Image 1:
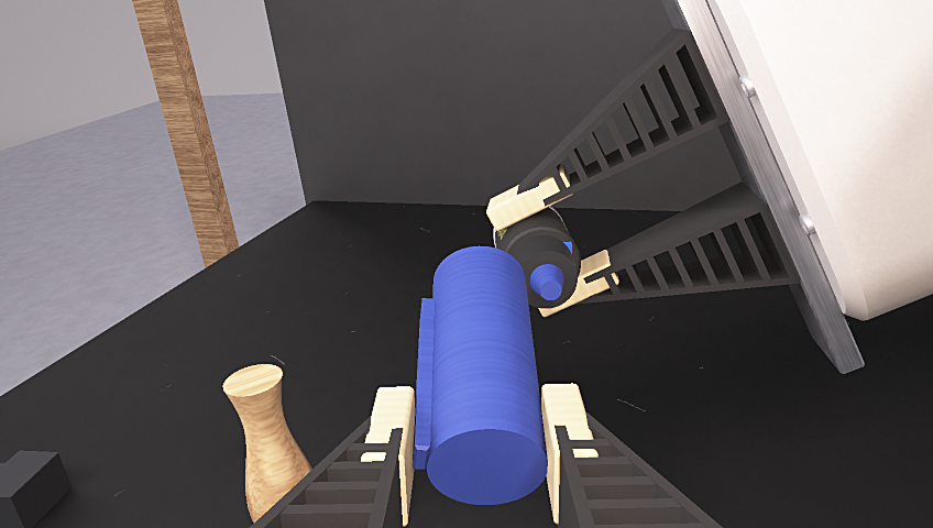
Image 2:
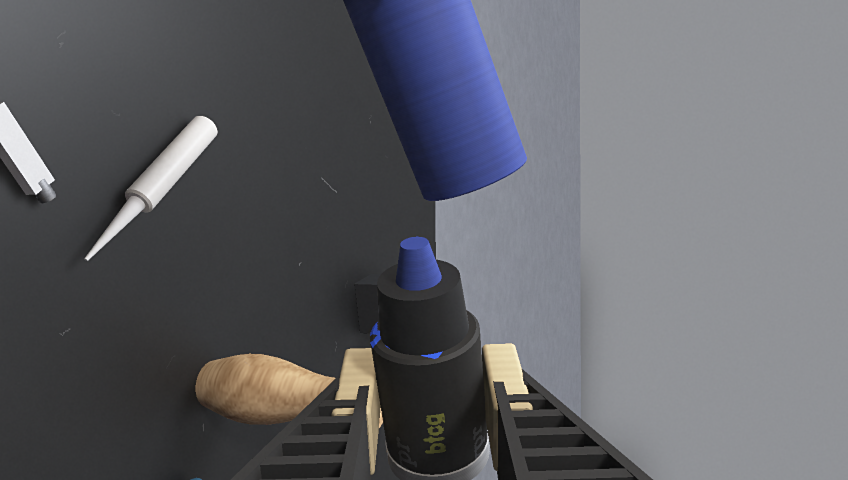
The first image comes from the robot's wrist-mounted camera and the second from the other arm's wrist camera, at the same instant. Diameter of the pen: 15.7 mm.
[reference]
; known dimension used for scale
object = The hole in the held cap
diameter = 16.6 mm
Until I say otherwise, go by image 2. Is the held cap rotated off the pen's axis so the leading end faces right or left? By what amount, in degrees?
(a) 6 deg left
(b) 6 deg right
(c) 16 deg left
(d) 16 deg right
d
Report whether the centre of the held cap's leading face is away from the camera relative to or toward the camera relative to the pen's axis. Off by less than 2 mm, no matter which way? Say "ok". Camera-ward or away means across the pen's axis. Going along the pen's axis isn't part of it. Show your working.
Image 2: leading end at (474, 178), pen at (414, 243)
Image 1: leading end at (479, 282), pen at (551, 290)
Let g be the gap along the axis, d the offset away from image 2's camera, and s the offset to the right in image 2
s ≈ 11.2 mm
In image 2 it looks 10.1 mm out along the axis: 0.9 g + 0.44 d - 0.03 s = 10.1
In image 1 it looks -13.4 mm across the axis (right is positive): -0.99 d - 0.11 s = -13.4
Solving: g = 5.6 mm, d = 12.3 mm
Answer: Away
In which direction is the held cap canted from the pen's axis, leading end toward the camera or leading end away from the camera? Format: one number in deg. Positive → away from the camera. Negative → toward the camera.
-10
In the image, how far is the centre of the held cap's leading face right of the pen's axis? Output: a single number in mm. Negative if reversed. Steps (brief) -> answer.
Leading end at (474, 178), pen at (414, 243)
Gap along the axis ≈ 5.5 mm
Pushed straight on, it lands at (476, 207)
Its miss has a component of 65.3 px right
Scale that way ≈ 5.82 px/mm
Offset = 65.3 / 5.82 = 11.2 mm
Answer: +11.2
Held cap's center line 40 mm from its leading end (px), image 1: (485, 431)
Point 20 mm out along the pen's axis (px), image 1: (565, 326)
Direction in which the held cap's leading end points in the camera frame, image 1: [-0.01, -0.61, 0.79]
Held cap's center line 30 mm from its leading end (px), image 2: (411, 11)
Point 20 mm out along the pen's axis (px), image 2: (400, 125)
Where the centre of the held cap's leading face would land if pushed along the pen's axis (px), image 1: (478, 273)
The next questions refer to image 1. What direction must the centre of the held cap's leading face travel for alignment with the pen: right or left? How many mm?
Right, 14.5 mm
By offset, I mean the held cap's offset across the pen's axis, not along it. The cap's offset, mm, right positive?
-14.5 mm
